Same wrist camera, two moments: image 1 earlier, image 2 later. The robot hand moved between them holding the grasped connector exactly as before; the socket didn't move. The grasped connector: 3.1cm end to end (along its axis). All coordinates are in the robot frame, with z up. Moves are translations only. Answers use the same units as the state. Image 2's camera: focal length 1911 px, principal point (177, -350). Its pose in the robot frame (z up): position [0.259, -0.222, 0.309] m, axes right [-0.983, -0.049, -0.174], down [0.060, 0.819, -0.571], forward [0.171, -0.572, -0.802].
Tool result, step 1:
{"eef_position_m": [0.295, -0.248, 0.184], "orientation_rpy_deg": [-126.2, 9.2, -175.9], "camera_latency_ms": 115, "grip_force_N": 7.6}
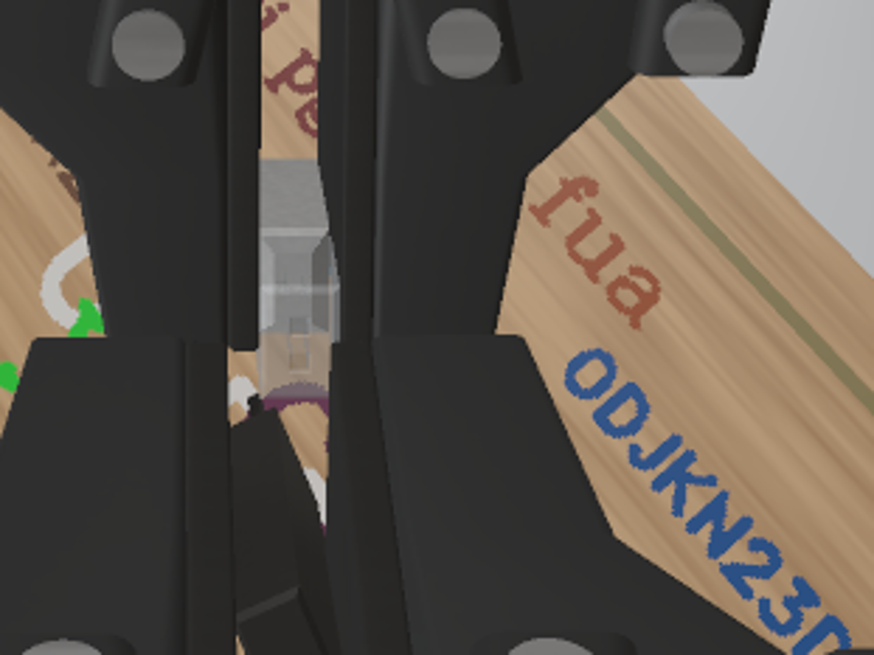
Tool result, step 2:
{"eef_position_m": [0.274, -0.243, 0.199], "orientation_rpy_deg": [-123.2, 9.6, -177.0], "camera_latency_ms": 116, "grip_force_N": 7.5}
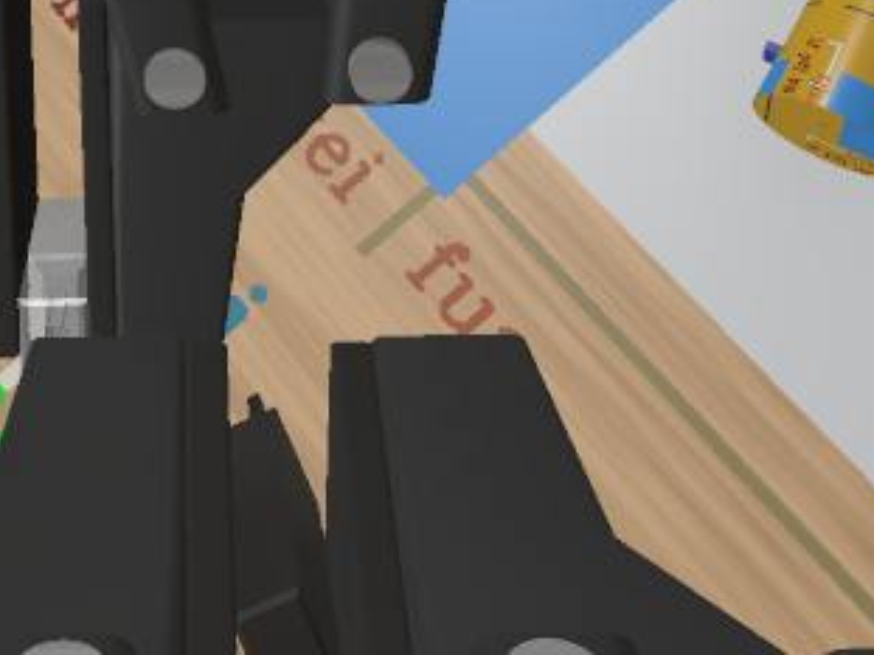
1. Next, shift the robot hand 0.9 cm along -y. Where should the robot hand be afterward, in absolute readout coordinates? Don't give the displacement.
[0.274, -0.252, 0.199]
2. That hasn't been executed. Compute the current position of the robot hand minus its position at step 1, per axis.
[-0.021, 0.005, 0.015]
